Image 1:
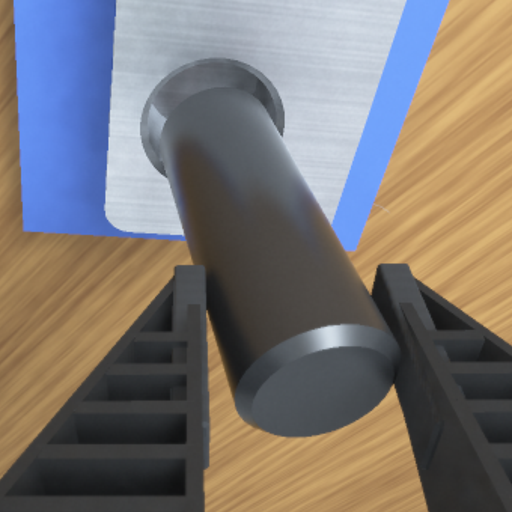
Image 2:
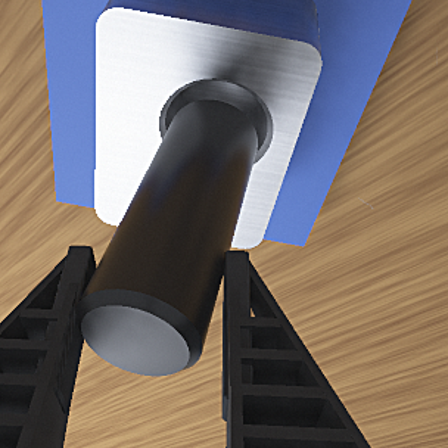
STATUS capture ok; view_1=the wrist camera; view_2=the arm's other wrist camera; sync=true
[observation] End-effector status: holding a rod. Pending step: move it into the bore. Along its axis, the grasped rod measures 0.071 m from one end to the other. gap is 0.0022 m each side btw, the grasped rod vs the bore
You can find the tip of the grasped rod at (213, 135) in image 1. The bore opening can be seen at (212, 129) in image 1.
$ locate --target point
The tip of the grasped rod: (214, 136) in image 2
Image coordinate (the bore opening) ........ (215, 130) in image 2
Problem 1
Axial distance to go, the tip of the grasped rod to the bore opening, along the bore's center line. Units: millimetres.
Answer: 3.0 mm

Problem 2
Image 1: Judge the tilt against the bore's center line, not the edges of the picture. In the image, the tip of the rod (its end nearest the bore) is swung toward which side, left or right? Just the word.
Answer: left

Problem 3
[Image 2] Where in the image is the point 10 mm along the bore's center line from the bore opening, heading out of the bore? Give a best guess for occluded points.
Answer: (212, 151)

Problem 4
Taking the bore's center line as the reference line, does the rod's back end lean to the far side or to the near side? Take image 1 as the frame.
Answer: far side

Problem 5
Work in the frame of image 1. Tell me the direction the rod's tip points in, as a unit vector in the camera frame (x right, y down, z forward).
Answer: [-0.18, -0.68, 0.71]

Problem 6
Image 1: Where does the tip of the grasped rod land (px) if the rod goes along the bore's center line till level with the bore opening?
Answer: (212, 129)

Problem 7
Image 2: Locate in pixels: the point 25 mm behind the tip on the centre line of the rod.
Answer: (193, 190)

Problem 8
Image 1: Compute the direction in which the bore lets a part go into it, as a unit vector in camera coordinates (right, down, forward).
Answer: [-0.06, -0.65, 0.76]

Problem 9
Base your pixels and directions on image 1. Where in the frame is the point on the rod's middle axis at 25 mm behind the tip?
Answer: (242, 202)

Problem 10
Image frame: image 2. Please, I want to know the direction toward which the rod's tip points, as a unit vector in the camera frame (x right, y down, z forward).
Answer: [0.24, -0.67, 0.71]

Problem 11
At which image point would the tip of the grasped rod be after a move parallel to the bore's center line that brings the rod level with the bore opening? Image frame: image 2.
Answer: (215, 130)
